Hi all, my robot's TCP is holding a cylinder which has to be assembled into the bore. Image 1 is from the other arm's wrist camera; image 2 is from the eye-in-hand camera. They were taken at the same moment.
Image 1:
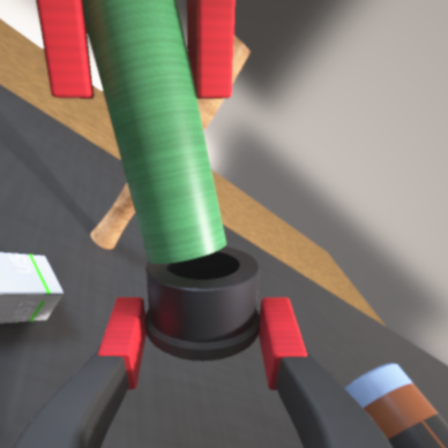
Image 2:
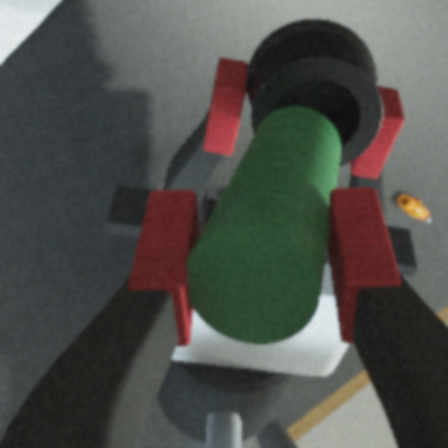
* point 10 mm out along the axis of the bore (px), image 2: x=320, y=139
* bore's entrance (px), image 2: x=317, y=118
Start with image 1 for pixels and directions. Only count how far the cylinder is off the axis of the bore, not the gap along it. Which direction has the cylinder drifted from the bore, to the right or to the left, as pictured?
It has drifted to the left.
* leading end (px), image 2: x=296, y=148
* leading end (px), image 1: x=187, y=251
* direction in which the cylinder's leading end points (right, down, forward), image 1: [0.21, 0.94, 0.27]
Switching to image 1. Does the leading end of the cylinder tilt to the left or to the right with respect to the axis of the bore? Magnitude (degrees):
12 degrees right
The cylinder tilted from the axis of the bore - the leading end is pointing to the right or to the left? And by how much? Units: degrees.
12 degrees right
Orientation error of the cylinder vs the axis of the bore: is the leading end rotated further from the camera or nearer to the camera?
nearer
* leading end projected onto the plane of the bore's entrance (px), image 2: x=295, y=135
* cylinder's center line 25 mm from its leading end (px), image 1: x=166, y=162
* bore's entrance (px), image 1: x=202, y=263
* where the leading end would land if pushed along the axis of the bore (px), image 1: x=187, y=271
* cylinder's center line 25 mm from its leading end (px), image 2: x=283, y=188
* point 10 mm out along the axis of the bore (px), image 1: x=202, y=233
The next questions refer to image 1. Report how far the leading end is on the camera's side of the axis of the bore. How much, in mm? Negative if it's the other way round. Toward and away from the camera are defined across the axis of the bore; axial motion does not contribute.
6.1
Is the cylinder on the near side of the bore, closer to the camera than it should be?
Yes
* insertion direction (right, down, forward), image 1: [0.00, 0.90, 0.44]
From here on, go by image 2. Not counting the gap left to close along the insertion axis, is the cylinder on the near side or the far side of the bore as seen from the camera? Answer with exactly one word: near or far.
far
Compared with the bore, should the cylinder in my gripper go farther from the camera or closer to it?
It should go closer to the camera.
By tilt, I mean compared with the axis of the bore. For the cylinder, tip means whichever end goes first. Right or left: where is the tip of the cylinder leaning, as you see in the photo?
right
